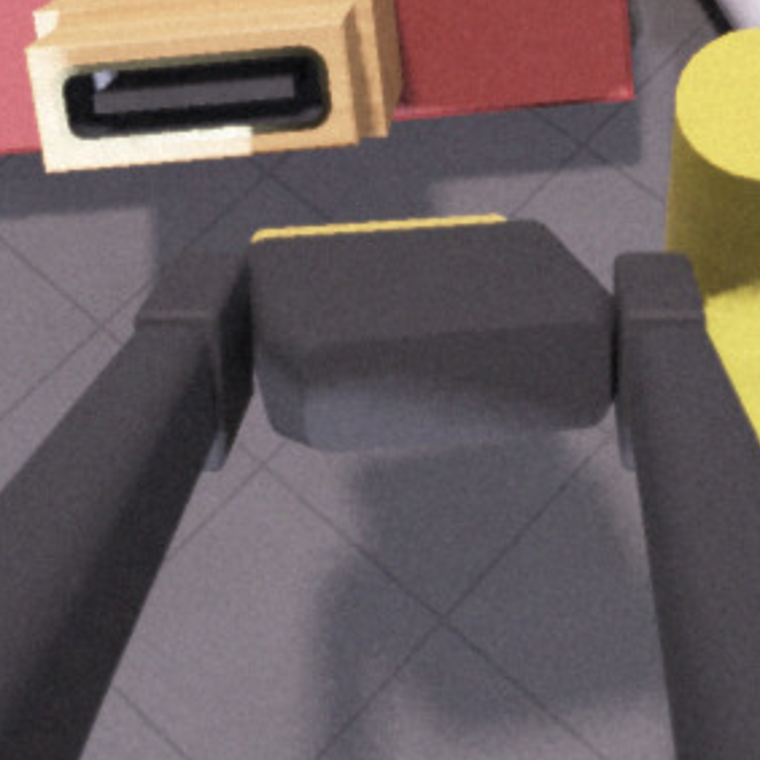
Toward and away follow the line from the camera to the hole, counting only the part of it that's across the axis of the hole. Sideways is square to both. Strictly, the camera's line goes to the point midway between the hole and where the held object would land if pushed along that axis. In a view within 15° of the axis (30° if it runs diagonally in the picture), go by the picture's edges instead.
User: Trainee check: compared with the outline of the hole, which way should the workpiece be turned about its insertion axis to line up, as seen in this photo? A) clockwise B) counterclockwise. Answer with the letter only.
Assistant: B

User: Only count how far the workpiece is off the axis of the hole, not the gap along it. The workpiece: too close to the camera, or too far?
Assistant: Too far

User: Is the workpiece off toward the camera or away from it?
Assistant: away

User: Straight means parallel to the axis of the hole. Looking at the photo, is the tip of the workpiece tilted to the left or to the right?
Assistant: To the left.

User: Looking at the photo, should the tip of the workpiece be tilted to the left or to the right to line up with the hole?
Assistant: To the right.

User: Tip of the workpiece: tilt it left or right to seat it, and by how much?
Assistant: Right by 11°

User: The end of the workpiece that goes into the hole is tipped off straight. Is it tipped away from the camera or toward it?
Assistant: away

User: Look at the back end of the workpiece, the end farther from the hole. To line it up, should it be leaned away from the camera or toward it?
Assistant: Away

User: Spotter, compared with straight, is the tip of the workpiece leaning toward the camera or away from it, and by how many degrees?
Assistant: Away from the camera, 8°

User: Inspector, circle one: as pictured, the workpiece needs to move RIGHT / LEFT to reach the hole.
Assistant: Left
